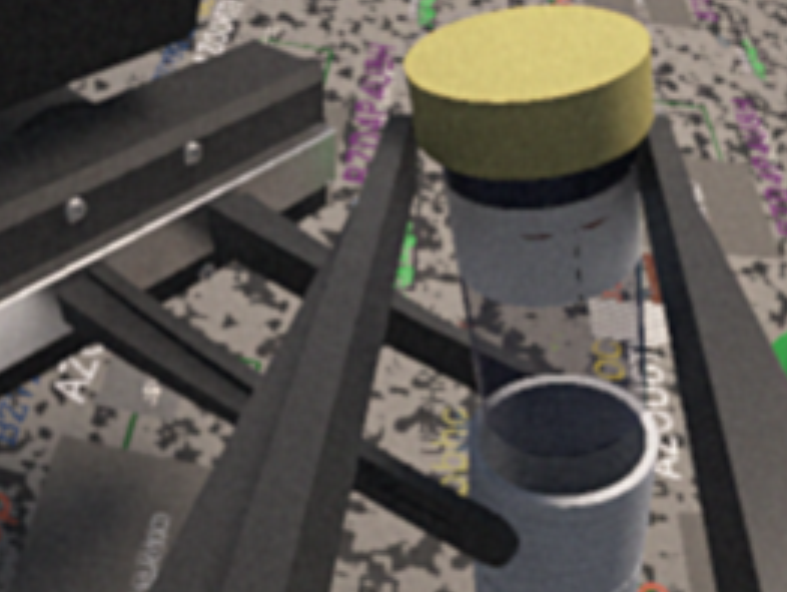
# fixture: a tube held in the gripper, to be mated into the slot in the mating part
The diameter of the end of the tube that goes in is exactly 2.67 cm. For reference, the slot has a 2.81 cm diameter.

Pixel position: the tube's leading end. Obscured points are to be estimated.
(565,402)
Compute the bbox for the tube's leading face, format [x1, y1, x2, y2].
[491, 355, 639, 455]
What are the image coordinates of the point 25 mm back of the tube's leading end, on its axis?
(552,282)
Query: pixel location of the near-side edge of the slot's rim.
(560,497)
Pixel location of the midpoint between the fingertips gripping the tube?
(528,138)
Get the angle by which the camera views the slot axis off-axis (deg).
45
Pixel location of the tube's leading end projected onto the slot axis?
(564,404)
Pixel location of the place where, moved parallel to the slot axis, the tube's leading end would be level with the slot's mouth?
(563,434)
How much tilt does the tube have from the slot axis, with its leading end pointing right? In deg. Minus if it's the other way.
6
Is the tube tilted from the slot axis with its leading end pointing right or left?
Right
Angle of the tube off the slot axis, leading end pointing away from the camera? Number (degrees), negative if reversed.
1
